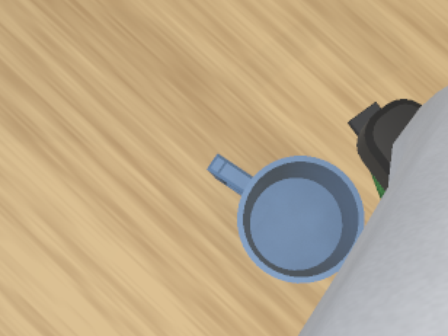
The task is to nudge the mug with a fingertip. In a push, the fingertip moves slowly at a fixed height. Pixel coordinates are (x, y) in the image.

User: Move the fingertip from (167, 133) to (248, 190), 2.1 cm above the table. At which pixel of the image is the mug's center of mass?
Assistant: (290, 216)

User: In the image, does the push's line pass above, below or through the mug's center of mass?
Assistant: Through it

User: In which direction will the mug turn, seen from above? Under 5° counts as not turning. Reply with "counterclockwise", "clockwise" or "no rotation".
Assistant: no rotation
